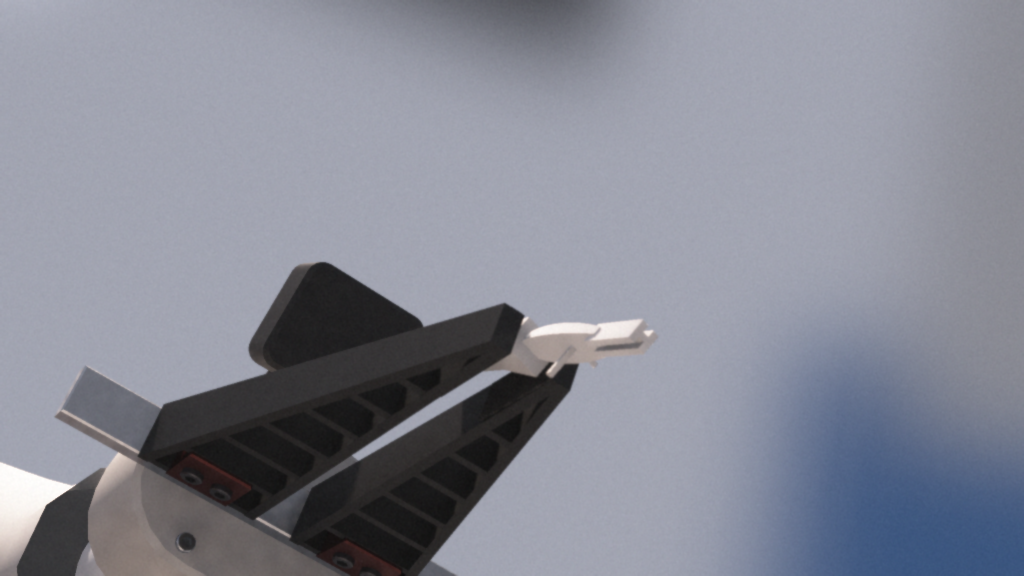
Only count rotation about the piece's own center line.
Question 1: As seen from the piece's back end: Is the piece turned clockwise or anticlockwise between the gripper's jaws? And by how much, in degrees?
anticlockwise, 14.1°
